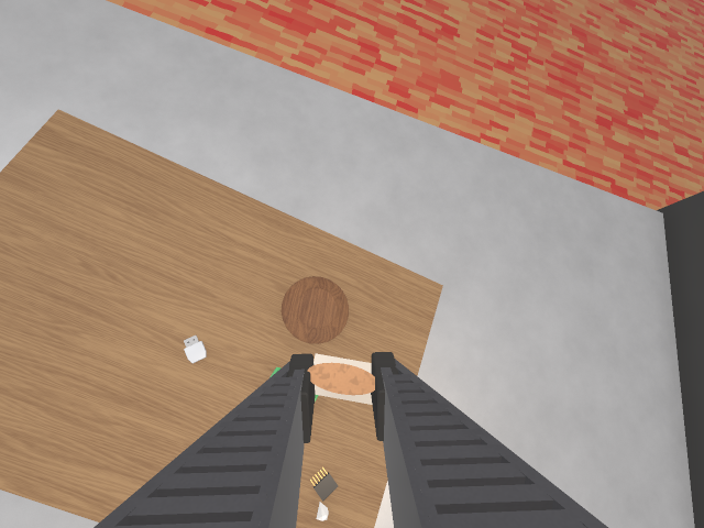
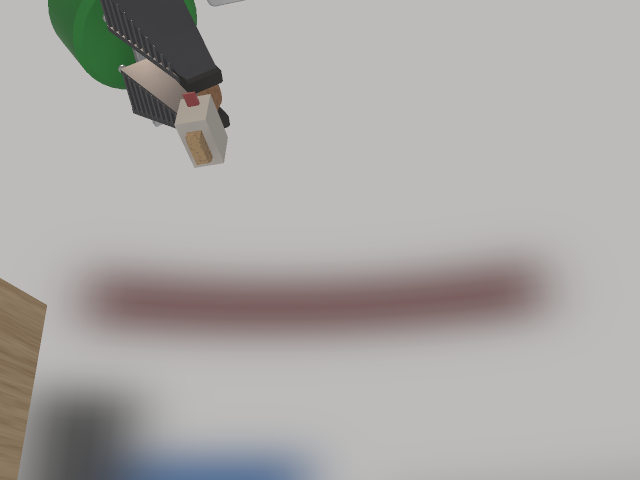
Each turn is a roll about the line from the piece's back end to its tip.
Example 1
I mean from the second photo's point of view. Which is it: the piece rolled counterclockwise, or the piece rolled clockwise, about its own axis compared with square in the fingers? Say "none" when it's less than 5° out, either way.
counterclockwise

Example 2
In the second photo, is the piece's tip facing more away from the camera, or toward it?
toward
